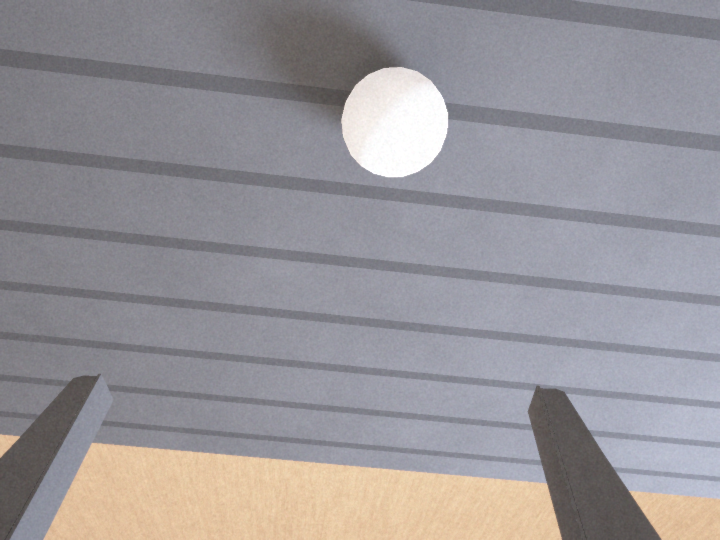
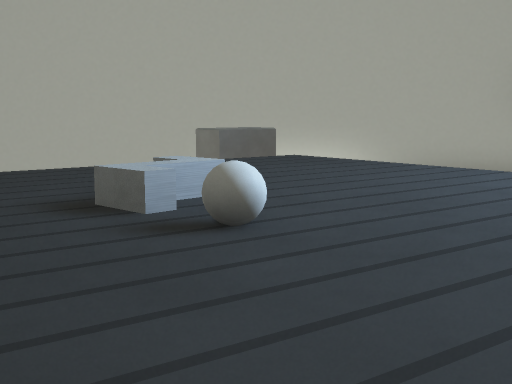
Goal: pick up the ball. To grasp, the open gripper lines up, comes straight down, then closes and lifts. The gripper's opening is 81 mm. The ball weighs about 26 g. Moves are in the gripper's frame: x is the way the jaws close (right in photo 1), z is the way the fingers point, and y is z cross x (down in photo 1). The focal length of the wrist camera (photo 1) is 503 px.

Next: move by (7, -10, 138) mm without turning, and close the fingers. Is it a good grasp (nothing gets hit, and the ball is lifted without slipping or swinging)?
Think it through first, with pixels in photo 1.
Open fingertips: (266, 88) and (473, 90)
Their height above the table: 26 mm
Way in: clear.
The fingers overlap it by 14 mm from their tips.
They meet a corner or a slope.
That's too steep for friction to hold.
Answer: No.
